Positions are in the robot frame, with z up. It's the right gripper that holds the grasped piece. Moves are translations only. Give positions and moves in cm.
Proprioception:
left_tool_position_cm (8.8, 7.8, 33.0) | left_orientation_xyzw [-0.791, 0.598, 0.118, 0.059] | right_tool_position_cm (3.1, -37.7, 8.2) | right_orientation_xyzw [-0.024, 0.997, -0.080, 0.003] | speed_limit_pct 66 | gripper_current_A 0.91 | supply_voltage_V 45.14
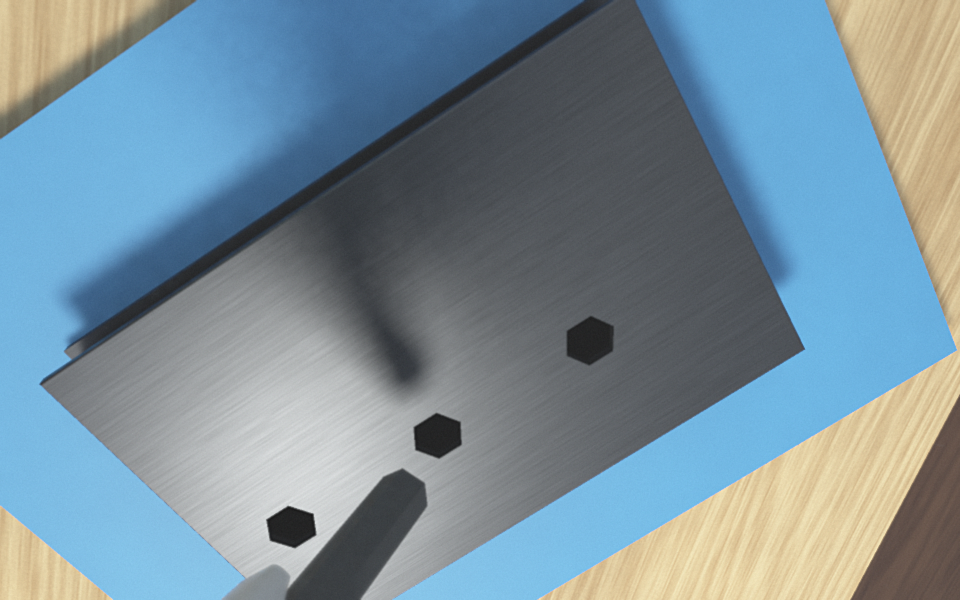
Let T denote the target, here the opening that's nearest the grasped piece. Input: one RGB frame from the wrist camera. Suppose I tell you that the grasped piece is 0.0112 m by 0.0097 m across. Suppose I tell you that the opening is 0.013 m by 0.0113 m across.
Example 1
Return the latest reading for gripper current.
0.91 A
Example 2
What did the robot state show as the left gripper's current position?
(8.8, 7.8, 33.0)
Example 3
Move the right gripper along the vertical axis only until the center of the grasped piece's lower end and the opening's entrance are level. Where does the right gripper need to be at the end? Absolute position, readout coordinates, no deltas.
(3.1, -37.7, 6.0)
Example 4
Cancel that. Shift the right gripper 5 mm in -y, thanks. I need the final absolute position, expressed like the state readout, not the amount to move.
(3.1, -38.2, 8.2)
